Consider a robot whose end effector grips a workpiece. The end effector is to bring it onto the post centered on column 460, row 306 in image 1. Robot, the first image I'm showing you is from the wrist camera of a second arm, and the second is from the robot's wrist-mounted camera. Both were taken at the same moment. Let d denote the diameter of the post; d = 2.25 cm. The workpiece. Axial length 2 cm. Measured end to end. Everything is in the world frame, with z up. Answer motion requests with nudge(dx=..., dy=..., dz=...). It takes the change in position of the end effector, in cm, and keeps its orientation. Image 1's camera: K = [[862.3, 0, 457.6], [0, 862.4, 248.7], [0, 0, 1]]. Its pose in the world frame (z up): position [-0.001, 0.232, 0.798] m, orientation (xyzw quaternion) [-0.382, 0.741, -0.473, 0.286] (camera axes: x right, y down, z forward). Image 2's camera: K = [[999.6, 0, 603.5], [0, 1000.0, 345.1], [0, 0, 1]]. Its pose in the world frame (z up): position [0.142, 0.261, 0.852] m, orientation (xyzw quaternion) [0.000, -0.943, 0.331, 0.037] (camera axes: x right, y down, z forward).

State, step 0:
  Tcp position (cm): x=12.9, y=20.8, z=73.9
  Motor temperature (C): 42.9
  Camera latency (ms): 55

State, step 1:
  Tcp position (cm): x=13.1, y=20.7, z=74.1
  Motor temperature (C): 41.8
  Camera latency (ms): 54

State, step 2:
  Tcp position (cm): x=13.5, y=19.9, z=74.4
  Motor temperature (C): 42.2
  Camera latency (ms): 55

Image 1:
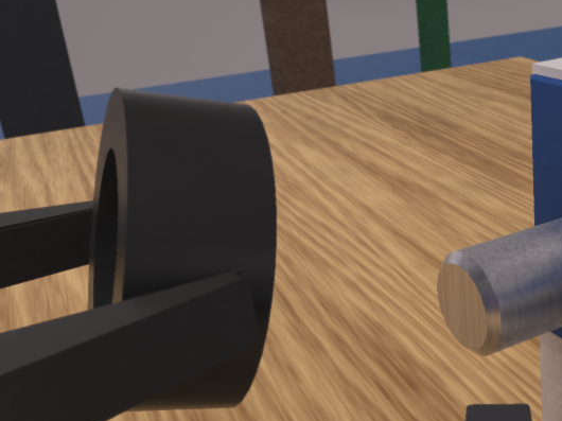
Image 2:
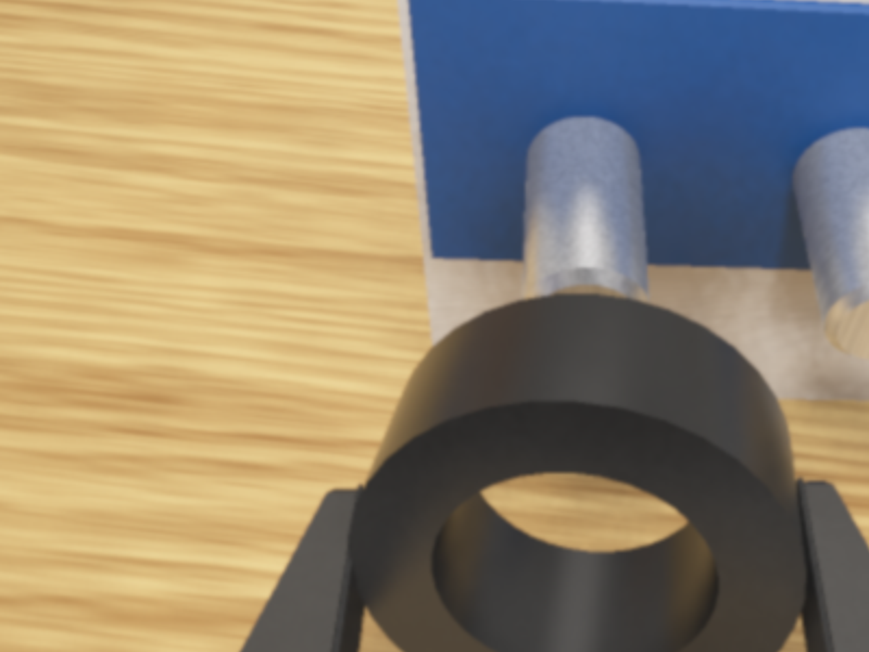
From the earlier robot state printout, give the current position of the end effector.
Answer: x=13.5, y=19.9, z=74.4
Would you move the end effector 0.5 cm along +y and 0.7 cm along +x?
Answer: nudge(dx=0.7, dy=0.5, dz=0.0)
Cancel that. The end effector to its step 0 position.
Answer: nudge(dx=-0.6, dy=0.9, dz=-0.5)
